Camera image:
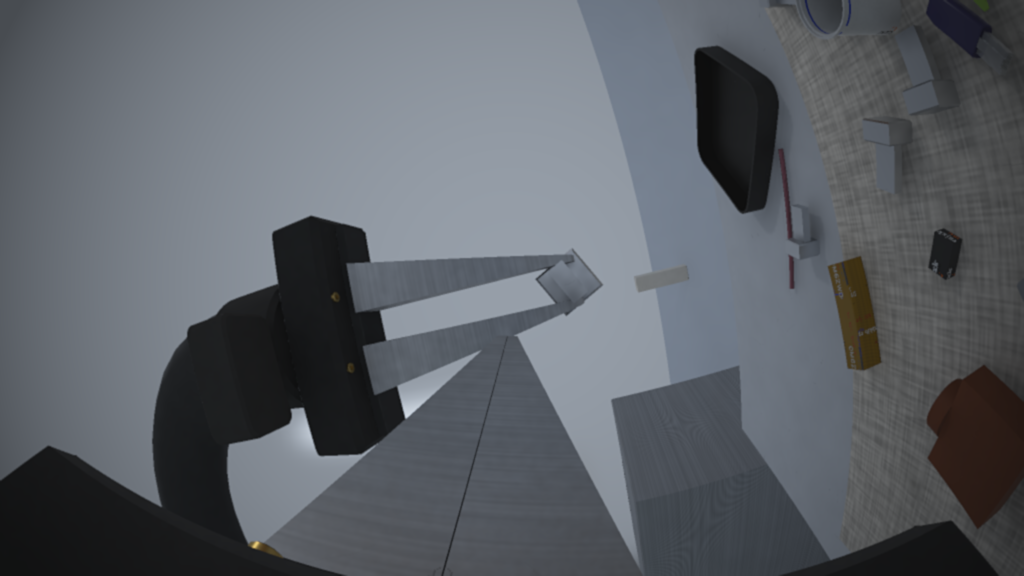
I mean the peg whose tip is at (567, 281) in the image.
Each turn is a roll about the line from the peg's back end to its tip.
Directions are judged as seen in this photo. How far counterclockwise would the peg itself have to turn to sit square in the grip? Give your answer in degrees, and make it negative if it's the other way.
-26.8

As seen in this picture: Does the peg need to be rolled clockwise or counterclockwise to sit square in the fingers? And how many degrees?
26.8° clockwise
